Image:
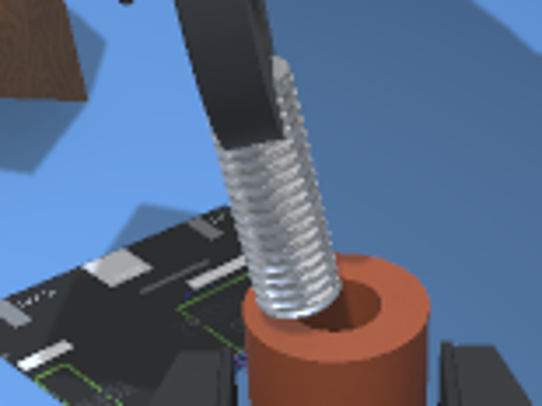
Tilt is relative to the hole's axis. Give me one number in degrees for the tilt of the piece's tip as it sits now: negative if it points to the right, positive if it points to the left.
-9.8°
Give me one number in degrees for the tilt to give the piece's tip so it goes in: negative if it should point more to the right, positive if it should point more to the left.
+9.8°
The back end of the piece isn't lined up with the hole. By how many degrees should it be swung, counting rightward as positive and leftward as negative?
+9.8°
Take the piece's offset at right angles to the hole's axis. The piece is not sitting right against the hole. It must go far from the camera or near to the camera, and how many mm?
Far from the camera, by 1.9 mm.
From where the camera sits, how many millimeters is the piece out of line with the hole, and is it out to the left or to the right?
3.4 mm, to the left
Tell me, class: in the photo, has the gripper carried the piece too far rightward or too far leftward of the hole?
It has carried it too far leftward.
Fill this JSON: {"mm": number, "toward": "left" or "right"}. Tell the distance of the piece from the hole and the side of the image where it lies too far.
{"mm": 3.4, "toward": "left"}
